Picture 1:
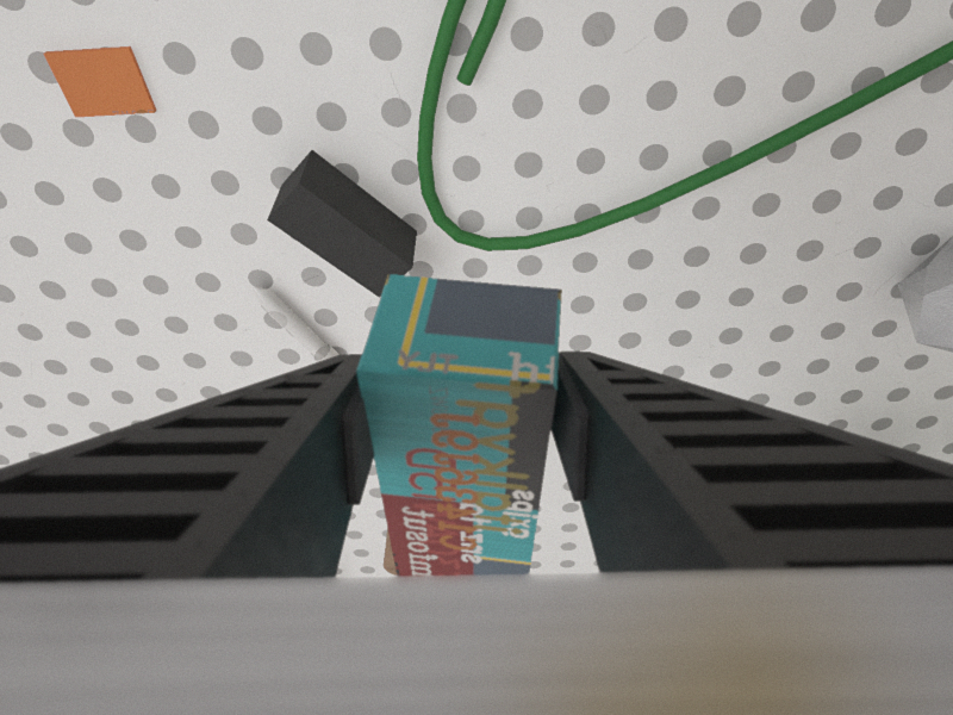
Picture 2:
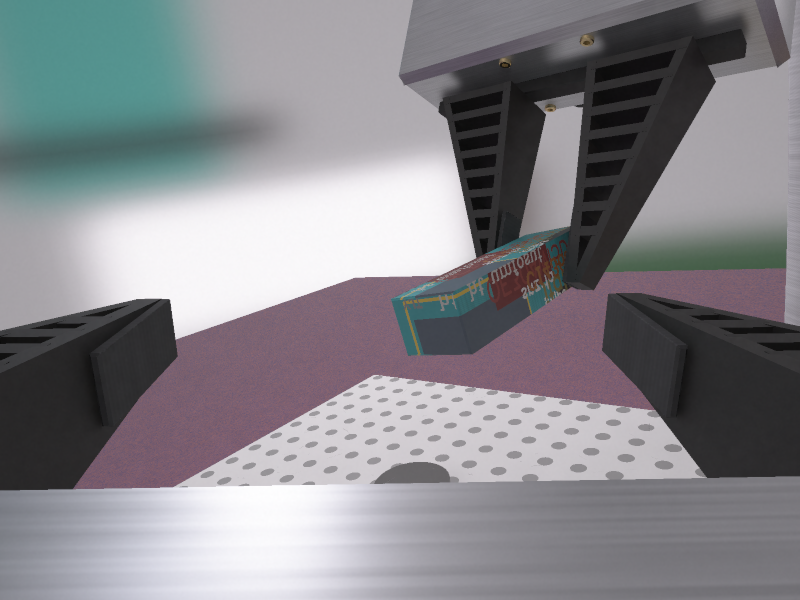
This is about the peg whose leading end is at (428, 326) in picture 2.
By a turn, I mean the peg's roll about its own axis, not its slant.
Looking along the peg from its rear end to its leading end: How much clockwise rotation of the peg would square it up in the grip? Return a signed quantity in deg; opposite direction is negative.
-8
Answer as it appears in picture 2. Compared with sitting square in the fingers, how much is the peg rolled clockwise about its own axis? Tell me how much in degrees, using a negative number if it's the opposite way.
-8
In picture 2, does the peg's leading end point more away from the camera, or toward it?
Toward
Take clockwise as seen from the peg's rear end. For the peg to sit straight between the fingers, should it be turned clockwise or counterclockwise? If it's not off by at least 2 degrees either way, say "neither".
Counterclockwise
